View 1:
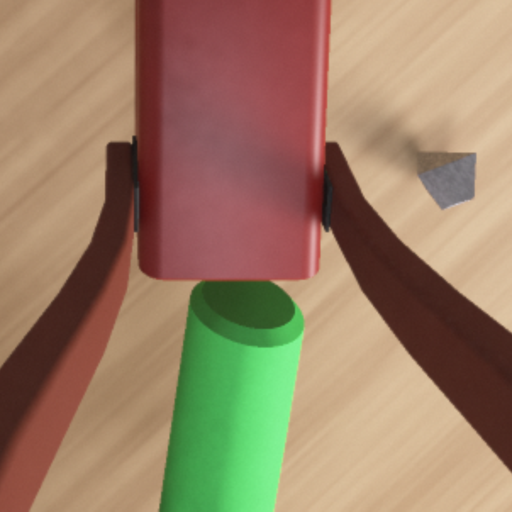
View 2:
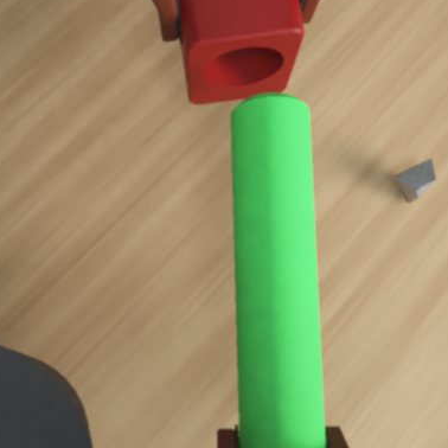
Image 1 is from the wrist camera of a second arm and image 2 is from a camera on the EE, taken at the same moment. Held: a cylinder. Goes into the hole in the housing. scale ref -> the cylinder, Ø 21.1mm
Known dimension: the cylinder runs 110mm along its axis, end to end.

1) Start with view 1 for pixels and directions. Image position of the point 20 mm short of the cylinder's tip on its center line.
(232, 397)

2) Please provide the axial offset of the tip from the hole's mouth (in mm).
13.0

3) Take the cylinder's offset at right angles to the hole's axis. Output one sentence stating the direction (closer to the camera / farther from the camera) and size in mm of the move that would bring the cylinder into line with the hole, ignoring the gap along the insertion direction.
Move it 1.6 mm farther from the camera.

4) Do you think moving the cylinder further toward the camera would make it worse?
Yes

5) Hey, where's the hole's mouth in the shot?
(221, 226)

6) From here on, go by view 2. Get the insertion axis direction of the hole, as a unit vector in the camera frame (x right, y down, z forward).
[-0.14, -0.98, 0.10]

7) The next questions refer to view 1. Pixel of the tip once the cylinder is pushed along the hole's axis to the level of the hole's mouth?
(250, 233)

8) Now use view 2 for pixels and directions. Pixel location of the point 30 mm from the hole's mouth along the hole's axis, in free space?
(259, 173)

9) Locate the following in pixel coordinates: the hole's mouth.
(243, 68)

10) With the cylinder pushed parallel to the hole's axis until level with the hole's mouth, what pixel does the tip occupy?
(262, 61)

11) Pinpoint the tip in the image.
(269, 107)

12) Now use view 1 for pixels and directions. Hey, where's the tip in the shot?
(248, 298)

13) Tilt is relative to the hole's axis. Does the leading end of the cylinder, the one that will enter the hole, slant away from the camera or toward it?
away

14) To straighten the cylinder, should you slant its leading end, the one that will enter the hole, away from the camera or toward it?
toward

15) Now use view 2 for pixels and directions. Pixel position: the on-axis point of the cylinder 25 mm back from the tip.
(272, 197)

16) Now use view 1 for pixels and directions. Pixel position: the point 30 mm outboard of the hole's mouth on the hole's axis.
(217, 371)

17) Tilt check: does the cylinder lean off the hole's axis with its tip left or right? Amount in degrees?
7° right
